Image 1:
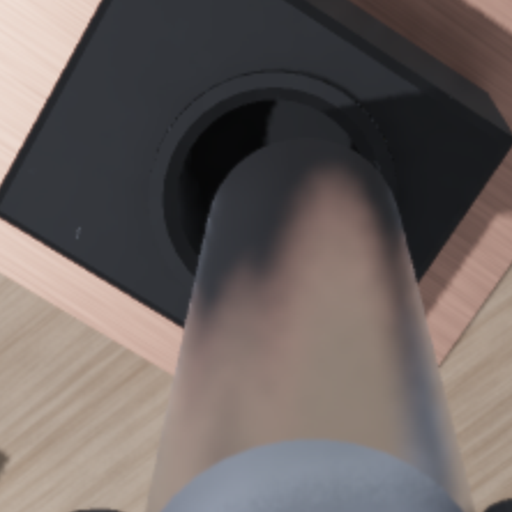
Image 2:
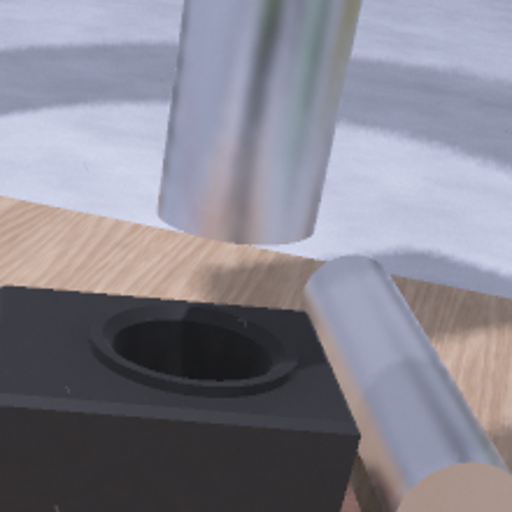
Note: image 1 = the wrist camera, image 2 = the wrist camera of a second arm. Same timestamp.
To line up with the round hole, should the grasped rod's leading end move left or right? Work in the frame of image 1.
left
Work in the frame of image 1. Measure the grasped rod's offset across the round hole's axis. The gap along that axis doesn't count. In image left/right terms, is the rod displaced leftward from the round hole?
No
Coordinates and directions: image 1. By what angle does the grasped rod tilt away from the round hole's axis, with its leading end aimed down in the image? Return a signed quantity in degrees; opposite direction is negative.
1
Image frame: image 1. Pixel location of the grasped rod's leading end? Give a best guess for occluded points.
[303, 237]
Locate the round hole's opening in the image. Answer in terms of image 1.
[272, 201]
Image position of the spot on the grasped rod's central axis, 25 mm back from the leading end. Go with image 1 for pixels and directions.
[304, 283]
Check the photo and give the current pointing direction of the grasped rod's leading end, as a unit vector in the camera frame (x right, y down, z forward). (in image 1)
[0.05, -0.44, 0.89]
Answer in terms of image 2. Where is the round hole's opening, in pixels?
[193, 340]
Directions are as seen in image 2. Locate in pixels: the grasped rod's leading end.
[235, 219]
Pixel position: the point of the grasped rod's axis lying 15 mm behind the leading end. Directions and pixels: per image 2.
[251, 122]
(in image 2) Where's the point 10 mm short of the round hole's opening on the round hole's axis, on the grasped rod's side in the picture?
[203, 284]
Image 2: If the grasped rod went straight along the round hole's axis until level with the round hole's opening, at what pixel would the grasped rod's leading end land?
[214, 337]
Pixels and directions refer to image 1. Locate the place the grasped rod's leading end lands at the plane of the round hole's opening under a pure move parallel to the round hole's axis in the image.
[302, 203]
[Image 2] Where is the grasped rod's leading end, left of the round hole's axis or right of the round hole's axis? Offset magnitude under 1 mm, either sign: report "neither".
right
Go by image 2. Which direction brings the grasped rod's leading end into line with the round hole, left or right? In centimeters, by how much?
0.34 cm left
